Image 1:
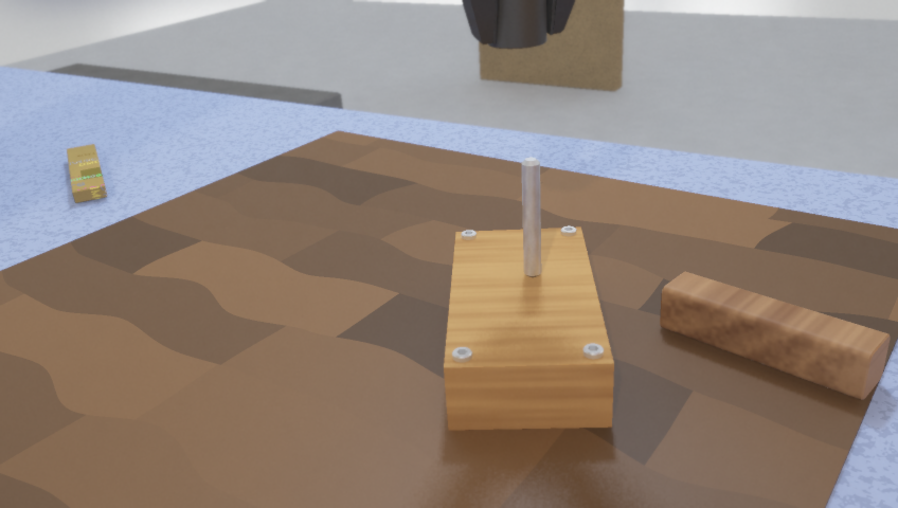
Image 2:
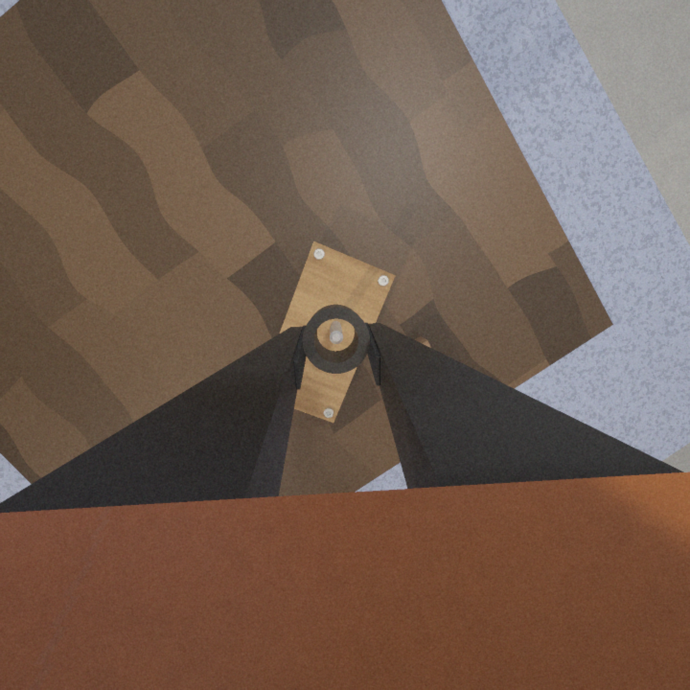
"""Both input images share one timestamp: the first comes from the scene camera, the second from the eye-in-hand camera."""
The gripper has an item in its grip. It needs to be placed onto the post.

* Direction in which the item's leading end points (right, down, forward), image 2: [-0.04, -0.17, 0.99]
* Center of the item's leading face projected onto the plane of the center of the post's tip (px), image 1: x=519, y=152
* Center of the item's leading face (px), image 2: x=335, y=332
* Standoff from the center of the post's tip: 37.3 mm
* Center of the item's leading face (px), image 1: x=517, y=42
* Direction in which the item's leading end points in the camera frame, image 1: [0.07, 0.90, 0.43]

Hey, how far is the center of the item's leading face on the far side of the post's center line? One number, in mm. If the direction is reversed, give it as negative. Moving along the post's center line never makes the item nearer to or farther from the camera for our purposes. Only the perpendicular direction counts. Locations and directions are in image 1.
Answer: 6.9
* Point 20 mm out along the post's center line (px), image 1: x=529, y=100
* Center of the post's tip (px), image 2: x=336, y=337
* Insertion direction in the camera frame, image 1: [0.07, 0.89, 0.45]
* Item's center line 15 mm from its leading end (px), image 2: x=336, y=339
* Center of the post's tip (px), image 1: x=530, y=159
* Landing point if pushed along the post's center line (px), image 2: x=335, y=320
